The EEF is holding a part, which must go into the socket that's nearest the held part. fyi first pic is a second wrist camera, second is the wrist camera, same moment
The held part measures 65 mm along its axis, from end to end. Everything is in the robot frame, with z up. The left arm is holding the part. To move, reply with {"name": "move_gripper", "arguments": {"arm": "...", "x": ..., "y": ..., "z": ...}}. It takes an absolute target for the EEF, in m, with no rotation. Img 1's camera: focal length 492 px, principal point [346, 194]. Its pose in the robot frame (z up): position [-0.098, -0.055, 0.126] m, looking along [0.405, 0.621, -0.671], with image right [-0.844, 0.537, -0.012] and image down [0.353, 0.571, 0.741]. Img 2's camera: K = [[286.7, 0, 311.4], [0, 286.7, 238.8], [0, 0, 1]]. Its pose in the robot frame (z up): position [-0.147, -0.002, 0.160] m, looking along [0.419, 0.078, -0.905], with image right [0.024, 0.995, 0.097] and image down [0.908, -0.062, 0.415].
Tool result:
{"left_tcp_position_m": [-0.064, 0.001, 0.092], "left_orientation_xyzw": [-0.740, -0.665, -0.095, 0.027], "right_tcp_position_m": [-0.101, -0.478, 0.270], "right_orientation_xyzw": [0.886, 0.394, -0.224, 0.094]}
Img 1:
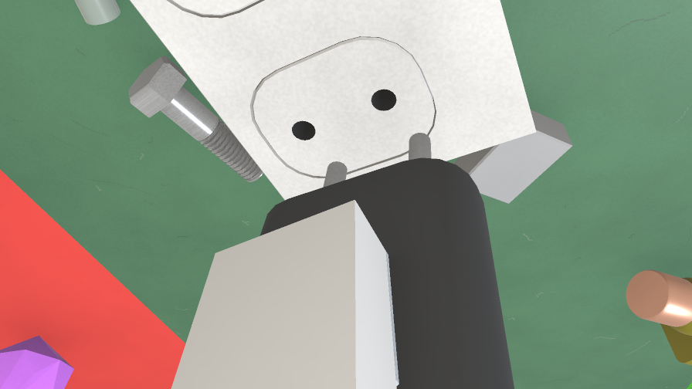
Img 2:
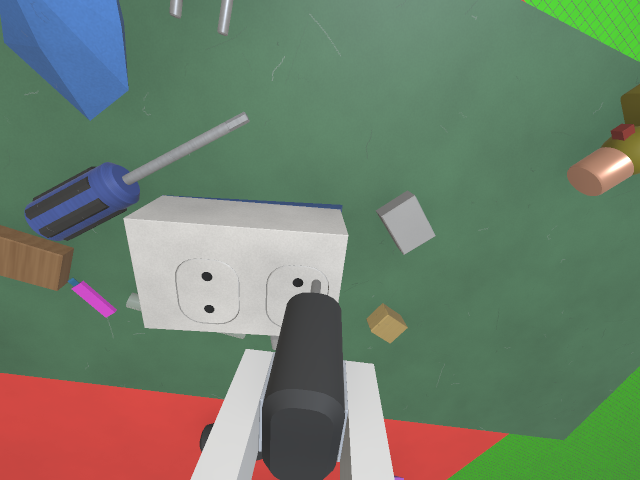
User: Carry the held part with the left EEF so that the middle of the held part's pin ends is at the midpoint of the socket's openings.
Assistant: {"name": "move_gripper", "arguments": {"arm": "left", "x": -0.061, "y": -0.007, "z": 0.086}}
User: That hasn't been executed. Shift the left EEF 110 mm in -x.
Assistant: {"name": "move_gripper", "arguments": {"arm": "left", "x": -0.174, "y": 0.001, "z": 0.092}}
